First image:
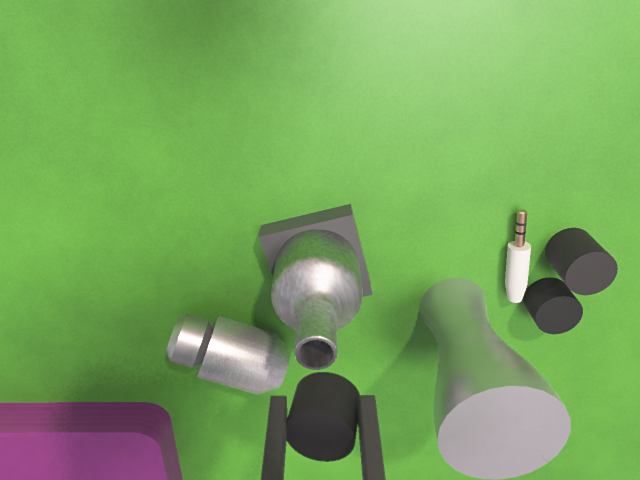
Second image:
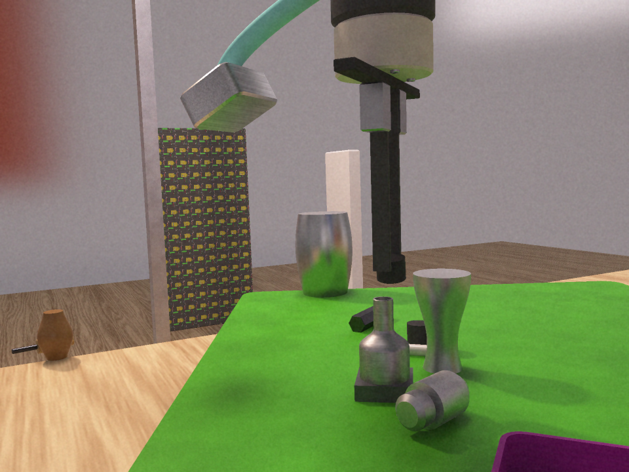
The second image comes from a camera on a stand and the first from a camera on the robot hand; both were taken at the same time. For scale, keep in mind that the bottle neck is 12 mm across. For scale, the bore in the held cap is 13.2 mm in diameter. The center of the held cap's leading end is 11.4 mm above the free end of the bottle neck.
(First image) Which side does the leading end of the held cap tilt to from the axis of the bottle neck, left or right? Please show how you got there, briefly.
Leading end at (328, 396)
10 mm back along its center line: (321, 426)
If it were straight, that would be at (328, 426)
The difference has a component of 6.9 px left
At about 4.09 px/mm, that's 6.9 / 4.09 = 1.7 mm
Its back end leans asin(1.7 / 10) = 10° that way, so its leading end points right
=> right
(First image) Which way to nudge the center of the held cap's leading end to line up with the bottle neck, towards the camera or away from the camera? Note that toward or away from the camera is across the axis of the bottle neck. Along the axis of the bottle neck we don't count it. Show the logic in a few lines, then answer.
The first image: leading end at (328, 396), bottle neck at (316, 354)
The second image: leading end at (391, 278), bottle neck at (383, 298)
Let g be the gap along the axis, d the offset away from the first image's camera, and s the offset to the right in the first image
s ≈ 3.3 mm
In the first image it looks 10.7 mm out along the axis: 0.64 g + 0.77 d - 0.01 s = 10.7
In the second image it looks 11.5 mm out along the axis: 0.98 g - 0.06 d + 0.2 s = 11.5
Solving: g = 11.3 mm, d = 4.5 mm
=> towards
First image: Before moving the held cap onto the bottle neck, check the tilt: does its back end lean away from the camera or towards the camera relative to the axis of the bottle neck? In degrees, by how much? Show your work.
If it were straight, the held cap would be seen about 44° from end-on
It's seen about 46° from end-on
Its back end leans 46 - 44 = 2° away from the camera, so its leading end points towards the camera
=> away, 2 degrees
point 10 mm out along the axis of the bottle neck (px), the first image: (315, 379)
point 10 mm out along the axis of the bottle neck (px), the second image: (382, 281)
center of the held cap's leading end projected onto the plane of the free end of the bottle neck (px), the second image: (391, 297)
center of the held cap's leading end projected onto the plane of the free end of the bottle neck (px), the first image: (327, 366)
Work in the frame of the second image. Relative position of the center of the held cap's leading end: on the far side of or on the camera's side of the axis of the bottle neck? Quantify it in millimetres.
far side, 1.8 mm
